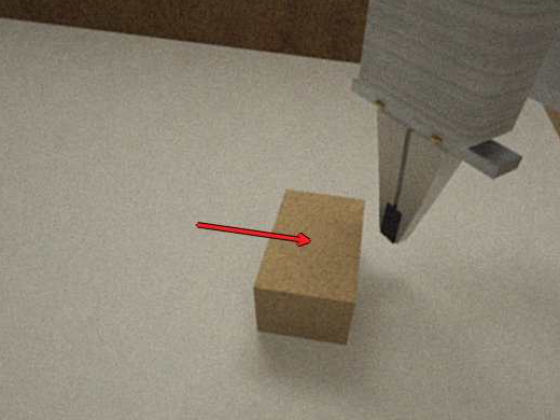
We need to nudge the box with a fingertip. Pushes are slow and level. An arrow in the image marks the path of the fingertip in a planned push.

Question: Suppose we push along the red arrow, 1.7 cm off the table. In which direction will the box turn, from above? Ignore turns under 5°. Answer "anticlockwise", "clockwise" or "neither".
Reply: clockwise
